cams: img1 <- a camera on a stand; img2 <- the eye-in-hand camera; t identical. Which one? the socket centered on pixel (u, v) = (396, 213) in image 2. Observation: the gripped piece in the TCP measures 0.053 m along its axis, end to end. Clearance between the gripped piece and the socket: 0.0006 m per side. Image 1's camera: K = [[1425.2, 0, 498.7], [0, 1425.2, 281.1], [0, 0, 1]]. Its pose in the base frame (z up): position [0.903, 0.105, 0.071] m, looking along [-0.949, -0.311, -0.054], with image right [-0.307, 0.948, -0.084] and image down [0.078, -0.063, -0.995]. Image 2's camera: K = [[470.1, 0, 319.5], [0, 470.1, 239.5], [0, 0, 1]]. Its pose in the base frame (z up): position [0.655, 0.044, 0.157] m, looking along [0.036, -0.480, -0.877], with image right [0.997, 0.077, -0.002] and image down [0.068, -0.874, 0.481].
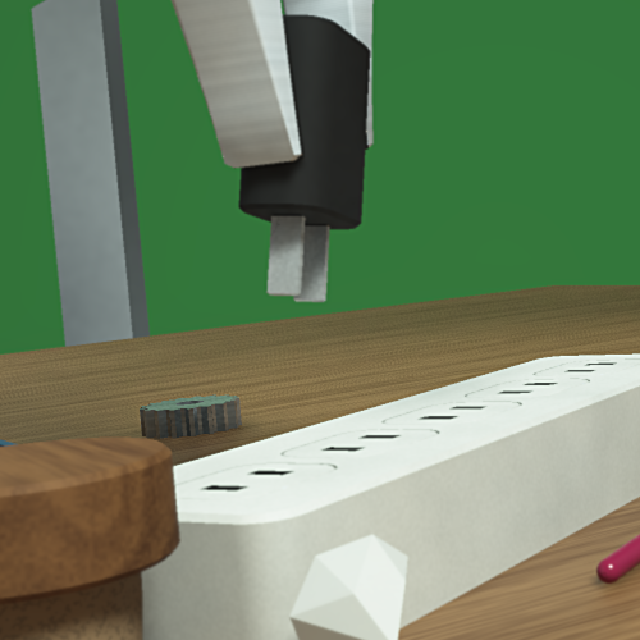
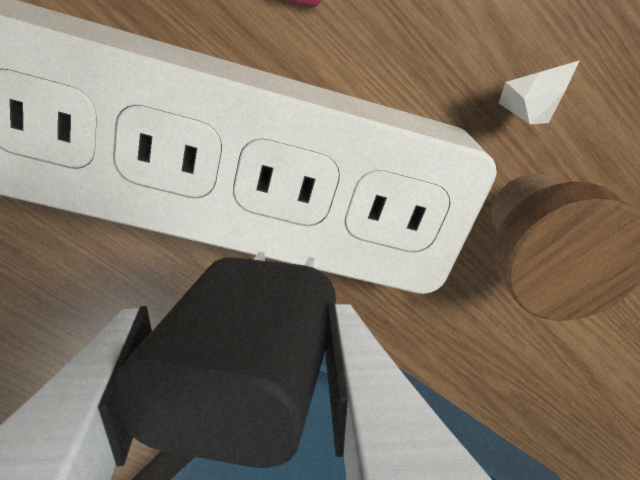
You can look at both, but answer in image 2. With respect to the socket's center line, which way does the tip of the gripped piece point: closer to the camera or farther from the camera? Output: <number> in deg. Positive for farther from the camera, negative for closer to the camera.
+6.2

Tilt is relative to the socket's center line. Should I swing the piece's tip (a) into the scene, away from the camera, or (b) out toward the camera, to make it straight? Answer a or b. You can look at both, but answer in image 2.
b

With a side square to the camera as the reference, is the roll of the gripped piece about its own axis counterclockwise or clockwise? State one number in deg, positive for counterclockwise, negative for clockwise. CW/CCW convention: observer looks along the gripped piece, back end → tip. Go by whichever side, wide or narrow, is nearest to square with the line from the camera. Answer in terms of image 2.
+25.2

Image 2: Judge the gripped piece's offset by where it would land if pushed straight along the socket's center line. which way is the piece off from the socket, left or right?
left

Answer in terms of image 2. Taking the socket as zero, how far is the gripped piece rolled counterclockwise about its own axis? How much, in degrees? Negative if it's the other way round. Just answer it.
+14.3

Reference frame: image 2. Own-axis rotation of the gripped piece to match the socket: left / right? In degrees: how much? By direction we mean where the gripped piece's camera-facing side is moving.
14.3° right

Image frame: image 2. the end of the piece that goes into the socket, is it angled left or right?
right

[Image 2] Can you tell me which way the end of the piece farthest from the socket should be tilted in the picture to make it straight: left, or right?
Right

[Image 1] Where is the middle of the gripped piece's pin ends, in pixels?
[296, 298]

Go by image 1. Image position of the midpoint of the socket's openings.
[247, 480]

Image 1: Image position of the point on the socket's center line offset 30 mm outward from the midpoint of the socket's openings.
[231, 309]

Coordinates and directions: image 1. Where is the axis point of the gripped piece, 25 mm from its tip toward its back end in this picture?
[304, 172]

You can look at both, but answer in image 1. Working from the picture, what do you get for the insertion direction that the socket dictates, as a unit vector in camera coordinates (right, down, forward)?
[0.08, 1.00, 0.05]

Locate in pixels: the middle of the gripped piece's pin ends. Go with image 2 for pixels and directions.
[286, 265]

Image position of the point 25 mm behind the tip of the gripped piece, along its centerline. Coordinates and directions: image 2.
[257, 319]

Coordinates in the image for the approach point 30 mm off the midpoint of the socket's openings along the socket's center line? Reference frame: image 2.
[413, 264]

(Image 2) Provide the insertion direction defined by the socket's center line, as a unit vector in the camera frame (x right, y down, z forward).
[0.00, -0.48, 0.88]

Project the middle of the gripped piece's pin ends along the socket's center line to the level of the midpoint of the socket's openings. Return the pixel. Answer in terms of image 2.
[292, 214]

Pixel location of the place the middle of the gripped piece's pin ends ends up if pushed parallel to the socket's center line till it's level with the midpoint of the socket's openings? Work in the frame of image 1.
[310, 446]

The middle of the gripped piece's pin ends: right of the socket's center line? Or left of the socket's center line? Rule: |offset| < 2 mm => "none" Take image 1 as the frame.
Right

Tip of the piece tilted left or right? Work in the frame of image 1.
Left

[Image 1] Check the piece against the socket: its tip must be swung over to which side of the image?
Right
